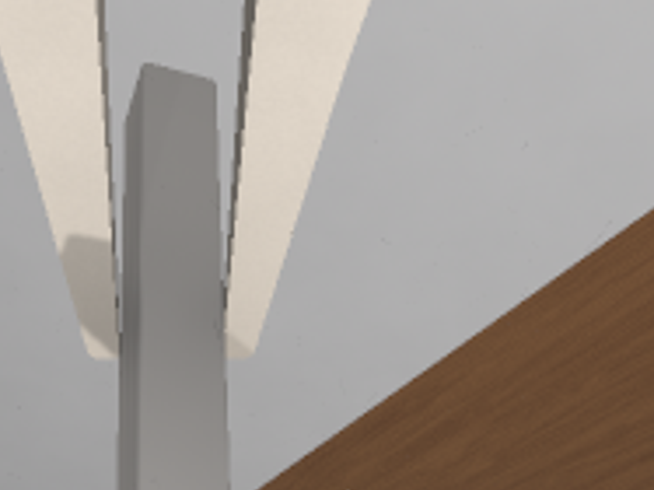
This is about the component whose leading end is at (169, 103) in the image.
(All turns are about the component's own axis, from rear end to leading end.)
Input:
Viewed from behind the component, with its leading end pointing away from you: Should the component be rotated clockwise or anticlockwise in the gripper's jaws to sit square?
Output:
Anticlockwise
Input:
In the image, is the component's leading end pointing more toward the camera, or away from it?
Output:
Away
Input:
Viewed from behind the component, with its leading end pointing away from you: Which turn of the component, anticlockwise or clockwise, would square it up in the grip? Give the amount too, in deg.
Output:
Anticlockwise, 16 degrees
